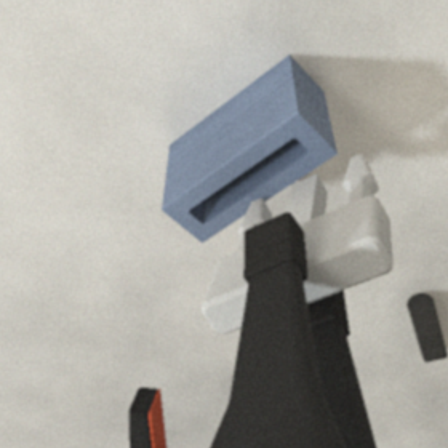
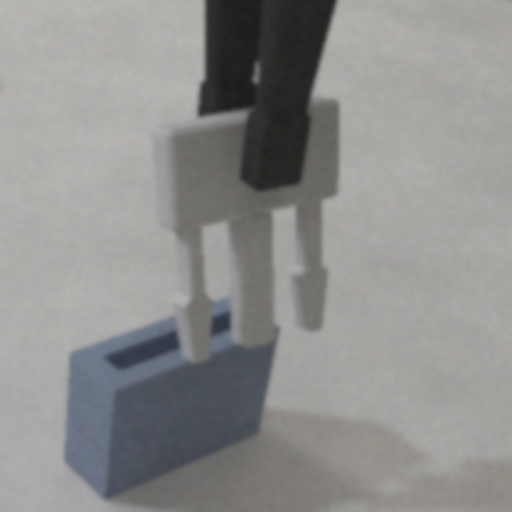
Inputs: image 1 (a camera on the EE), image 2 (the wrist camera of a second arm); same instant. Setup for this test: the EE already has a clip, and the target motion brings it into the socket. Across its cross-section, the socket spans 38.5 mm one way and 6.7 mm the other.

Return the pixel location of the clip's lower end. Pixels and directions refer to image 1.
[310, 187]
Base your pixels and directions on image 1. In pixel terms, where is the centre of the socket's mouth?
[246, 183]
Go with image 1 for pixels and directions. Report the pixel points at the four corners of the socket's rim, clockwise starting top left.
[187, 211], [295, 136], [310, 152], [203, 225]
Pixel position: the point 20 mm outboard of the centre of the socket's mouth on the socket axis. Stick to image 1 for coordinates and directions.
[248, 232]
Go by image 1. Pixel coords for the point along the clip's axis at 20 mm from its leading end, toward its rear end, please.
[304, 222]
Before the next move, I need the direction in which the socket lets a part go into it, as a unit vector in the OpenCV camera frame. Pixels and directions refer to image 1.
[0.00, -0.59, 0.81]
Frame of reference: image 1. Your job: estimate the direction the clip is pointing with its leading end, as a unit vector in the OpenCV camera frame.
[0.17, -0.38, 0.91]
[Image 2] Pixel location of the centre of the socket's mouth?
[177, 339]
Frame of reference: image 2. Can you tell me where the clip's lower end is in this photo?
[253, 342]
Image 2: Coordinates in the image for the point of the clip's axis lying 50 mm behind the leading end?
[246, 112]
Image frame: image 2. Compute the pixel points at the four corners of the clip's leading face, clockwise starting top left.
[181, 356], [308, 322], [323, 328], [195, 363]
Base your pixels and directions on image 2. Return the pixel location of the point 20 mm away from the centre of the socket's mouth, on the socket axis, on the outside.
[188, 261]
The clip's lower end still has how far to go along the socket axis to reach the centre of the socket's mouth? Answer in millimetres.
1.5 mm
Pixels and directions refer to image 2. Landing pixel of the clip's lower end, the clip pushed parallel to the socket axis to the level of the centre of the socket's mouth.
[252, 348]
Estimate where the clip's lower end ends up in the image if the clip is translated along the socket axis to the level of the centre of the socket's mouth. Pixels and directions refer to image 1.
[309, 184]
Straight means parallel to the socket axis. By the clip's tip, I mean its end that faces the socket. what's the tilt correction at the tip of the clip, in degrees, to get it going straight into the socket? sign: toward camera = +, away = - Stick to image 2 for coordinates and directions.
-13°
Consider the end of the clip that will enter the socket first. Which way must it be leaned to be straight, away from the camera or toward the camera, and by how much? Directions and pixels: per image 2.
Away from the camera, 13°
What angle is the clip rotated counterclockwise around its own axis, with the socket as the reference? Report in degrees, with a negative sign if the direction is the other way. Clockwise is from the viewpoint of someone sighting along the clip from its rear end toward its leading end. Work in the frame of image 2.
-10
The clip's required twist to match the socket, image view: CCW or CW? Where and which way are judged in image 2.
CCW
